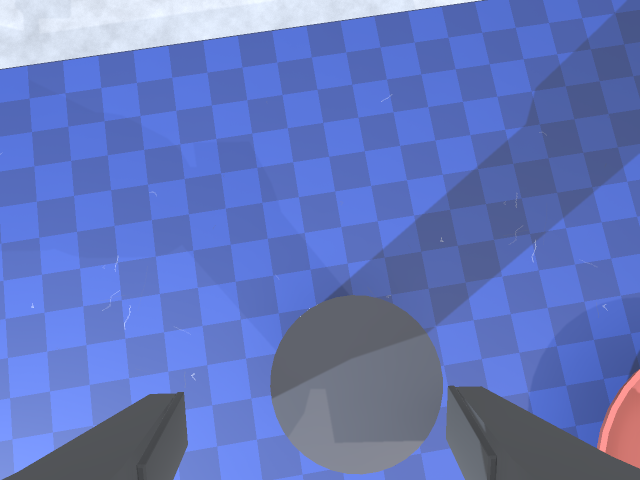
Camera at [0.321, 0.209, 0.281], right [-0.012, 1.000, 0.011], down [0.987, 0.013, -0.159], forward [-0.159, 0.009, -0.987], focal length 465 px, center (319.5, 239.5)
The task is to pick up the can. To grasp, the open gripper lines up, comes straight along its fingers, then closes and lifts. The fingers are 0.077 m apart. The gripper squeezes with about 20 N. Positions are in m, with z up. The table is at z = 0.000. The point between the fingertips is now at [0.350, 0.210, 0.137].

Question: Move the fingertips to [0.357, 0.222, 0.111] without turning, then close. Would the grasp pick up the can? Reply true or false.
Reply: true

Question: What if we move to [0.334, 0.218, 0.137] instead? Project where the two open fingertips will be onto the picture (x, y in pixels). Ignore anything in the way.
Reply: [216, 363] and [471, 357]

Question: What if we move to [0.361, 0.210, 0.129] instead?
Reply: [191, 450] and [440, 444]

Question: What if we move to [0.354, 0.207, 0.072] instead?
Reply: [218, 395] and [396, 391]

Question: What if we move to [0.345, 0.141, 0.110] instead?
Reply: [12, 385] and [230, 380]
